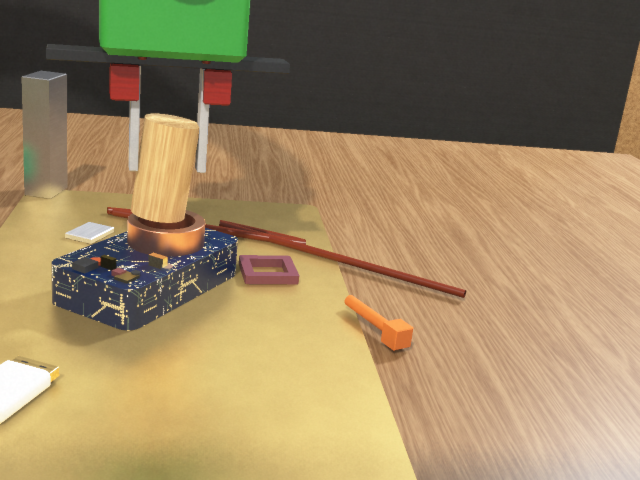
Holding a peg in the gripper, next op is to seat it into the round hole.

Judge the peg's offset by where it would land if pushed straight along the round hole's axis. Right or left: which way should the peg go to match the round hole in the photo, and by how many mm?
Right, 5.5 mm
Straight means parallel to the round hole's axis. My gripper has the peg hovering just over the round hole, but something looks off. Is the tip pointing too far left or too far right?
Too far left.
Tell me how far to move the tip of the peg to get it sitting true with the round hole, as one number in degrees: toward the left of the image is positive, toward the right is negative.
-7°
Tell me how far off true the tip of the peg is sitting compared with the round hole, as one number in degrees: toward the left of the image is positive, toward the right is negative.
7°
